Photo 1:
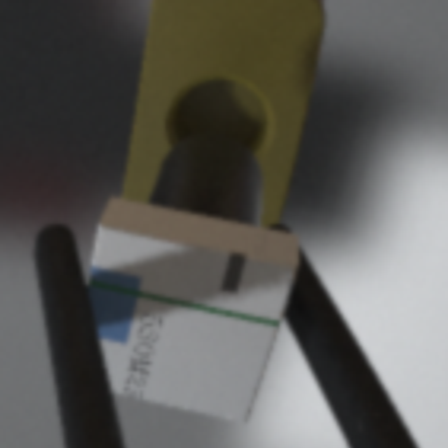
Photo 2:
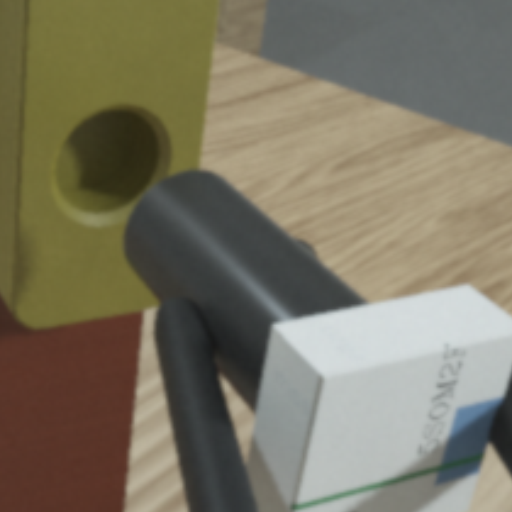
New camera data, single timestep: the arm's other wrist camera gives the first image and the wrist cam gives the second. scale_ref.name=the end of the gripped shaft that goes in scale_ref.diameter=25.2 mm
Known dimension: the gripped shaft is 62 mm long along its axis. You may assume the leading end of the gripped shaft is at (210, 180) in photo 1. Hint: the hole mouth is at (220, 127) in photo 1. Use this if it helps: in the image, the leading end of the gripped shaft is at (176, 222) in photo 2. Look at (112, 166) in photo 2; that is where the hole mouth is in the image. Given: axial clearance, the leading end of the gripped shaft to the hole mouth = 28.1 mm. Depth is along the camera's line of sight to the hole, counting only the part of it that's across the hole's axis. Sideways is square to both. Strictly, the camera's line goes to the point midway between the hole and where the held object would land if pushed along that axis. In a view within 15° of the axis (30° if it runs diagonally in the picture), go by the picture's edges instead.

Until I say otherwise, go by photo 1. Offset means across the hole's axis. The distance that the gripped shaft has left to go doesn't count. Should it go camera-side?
Yes.

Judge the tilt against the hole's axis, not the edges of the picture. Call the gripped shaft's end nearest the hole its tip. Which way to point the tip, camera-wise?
Toward the camera.

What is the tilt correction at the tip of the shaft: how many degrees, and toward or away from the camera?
3° toward the camera
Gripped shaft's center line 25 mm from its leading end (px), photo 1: (200, 229)
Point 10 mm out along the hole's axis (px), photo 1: (217, 143)
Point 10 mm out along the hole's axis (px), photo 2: (133, 186)
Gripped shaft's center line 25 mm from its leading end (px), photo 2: (249, 296)
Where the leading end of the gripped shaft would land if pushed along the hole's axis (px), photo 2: (112, 161)
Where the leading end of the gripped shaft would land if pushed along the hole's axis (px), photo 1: (219, 130)

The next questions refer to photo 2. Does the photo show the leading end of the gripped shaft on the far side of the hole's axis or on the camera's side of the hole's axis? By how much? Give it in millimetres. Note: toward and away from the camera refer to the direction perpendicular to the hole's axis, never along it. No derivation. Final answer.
0.7 mm to the camera's side

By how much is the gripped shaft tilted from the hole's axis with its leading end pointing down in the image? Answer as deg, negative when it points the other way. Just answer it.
-1

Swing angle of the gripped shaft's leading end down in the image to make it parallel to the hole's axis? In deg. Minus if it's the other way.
1
